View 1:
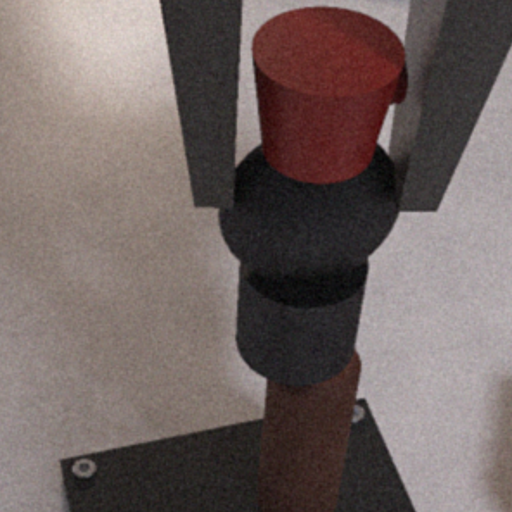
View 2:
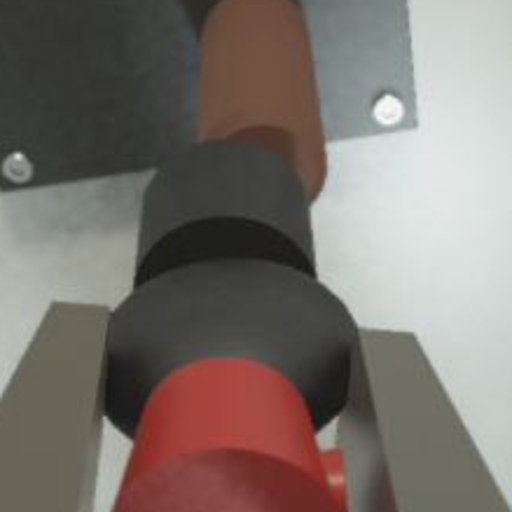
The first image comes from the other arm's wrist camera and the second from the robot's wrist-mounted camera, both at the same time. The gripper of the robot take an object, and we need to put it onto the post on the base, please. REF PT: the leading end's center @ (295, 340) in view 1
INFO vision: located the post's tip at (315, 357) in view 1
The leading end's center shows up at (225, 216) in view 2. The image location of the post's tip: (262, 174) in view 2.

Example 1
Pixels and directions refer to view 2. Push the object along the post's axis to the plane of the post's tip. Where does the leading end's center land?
(225, 189)

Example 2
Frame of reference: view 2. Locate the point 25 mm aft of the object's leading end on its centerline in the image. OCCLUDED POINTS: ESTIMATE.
(225, 307)

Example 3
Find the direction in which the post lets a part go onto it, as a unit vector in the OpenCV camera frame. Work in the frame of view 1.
[-0.02, 0.64, 0.77]

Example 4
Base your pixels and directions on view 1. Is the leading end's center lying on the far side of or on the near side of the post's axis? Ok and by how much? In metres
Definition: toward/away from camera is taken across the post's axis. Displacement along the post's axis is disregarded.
0.004 m to the near side

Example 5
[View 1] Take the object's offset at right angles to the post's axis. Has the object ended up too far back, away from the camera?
No

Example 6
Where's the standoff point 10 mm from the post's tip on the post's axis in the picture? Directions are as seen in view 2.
(263, 206)

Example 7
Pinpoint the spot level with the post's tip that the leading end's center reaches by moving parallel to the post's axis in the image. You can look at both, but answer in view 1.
(292, 367)

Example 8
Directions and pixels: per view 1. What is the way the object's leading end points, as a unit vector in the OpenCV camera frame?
[-0.02, 0.64, 0.77]

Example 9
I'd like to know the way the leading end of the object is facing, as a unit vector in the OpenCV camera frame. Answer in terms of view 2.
[0.00, -0.60, 0.80]

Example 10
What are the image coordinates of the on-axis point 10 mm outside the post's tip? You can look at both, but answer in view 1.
(320, 325)

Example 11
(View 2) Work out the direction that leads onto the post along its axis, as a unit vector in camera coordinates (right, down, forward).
[0.00, -0.60, 0.80]

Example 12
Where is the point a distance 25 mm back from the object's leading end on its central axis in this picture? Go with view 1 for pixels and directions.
(305, 253)
